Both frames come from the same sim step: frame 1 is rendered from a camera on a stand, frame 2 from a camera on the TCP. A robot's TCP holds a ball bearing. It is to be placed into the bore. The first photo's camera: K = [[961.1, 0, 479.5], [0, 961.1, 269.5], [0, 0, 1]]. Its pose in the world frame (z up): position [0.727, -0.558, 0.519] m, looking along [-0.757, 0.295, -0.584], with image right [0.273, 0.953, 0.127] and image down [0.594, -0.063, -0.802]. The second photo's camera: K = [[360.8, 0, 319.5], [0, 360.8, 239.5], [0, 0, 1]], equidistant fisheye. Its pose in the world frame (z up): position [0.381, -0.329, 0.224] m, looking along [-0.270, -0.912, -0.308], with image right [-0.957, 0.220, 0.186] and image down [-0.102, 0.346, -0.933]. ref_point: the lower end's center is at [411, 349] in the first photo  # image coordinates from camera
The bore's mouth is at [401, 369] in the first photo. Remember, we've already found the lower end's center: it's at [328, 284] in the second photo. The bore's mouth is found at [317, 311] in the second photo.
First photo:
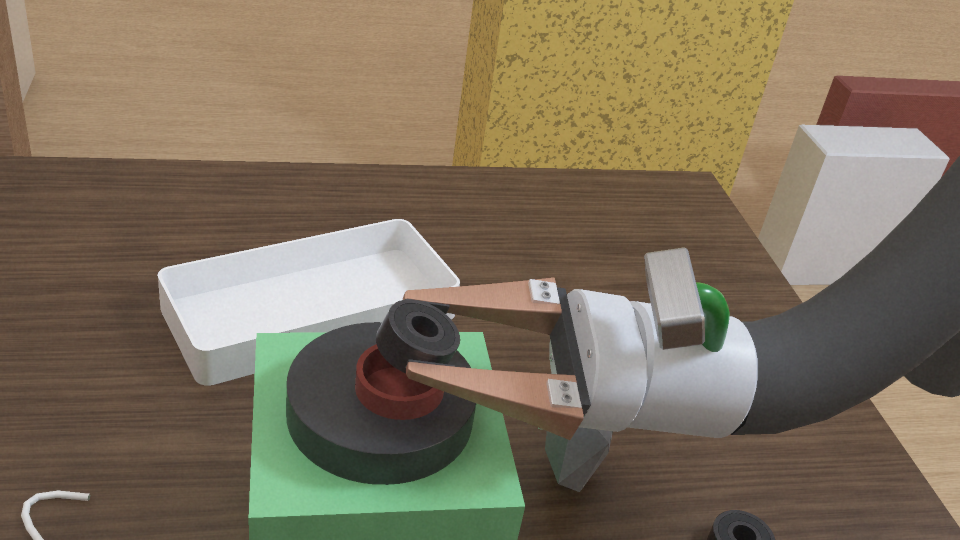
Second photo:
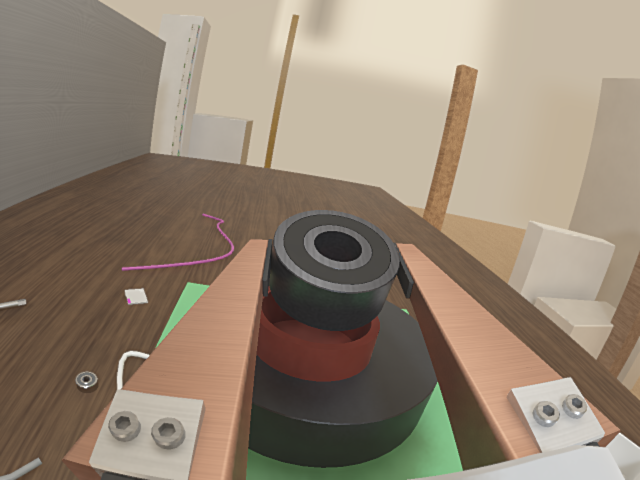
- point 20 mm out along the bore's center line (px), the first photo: [404, 342]
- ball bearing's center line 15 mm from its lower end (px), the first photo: [422, 330]
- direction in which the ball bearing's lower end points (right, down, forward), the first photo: [-0.44, 0.73, 0.52]
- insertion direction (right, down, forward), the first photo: [-0.13, 0.80, 0.58]
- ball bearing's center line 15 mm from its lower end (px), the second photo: [336, 252]
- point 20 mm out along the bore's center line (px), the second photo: [327, 264]
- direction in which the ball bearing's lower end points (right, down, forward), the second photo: [-0.17, 0.78, 0.60]
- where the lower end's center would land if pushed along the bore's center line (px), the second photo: [320, 317]
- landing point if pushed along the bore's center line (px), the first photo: [409, 368]
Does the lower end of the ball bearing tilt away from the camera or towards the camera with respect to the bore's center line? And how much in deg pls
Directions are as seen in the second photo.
away, 19 deg
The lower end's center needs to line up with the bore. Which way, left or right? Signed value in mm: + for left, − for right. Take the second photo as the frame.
2
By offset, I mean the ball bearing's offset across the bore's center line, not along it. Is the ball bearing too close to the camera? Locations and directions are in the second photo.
Yes.
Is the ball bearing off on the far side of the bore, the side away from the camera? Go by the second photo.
No
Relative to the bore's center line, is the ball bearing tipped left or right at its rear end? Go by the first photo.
right
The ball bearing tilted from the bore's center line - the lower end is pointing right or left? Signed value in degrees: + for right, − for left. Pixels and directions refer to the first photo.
-19
